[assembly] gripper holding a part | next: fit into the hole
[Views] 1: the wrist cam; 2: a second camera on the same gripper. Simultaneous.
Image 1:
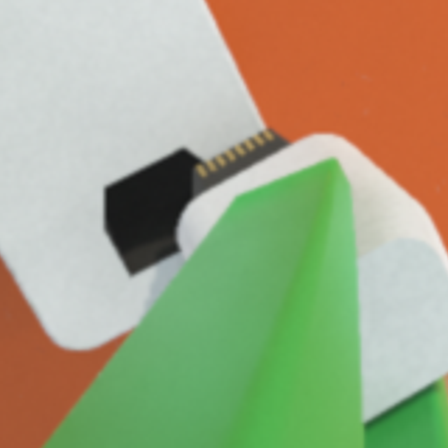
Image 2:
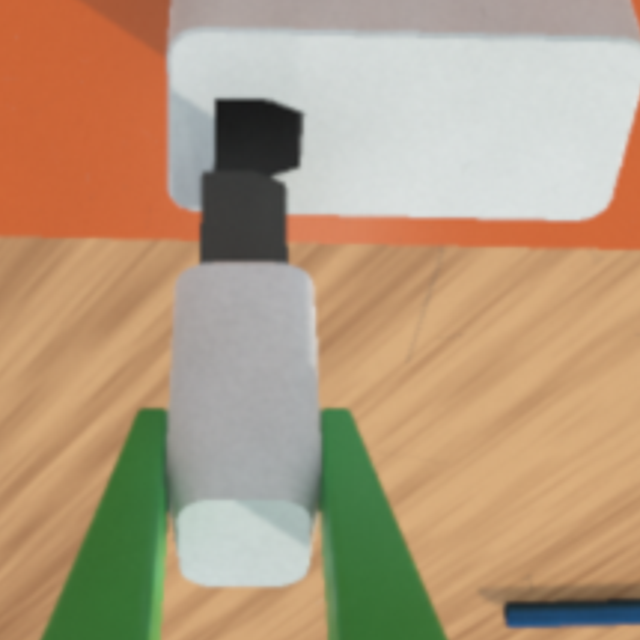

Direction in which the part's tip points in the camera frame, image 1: [-0.32, -0.26, 0.91]
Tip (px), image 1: (251, 186)
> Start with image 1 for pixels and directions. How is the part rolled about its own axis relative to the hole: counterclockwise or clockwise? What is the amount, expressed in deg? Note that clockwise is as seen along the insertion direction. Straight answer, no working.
Counterclockwise, 2°
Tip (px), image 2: (244, 206)
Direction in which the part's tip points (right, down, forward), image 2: [0.00, -0.62, 0.79]
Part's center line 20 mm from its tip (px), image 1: (299, 247)
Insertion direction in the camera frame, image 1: [-0.33, -0.26, 0.91]
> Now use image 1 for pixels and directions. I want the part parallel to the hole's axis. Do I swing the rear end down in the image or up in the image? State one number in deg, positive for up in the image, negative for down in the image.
0
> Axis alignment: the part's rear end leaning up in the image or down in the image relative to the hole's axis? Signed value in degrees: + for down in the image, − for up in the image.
0
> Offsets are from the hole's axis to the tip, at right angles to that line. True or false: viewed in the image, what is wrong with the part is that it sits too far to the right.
True
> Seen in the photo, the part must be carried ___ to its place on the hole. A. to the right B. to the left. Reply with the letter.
B
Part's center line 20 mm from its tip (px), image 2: (244, 351)
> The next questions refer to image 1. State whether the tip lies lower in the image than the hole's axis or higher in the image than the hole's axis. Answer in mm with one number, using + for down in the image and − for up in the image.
-2.2
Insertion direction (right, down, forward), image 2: [0.00, -0.62, 0.79]
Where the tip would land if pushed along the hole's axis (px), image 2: (244, 191)
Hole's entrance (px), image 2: (258, 139)
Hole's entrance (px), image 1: (165, 208)
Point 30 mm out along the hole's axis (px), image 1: (223, 313)
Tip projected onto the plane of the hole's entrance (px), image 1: (246, 180)
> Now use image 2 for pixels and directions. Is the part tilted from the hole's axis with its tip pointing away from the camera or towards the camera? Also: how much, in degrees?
0°
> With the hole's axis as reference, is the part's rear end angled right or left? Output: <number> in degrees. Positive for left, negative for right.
0
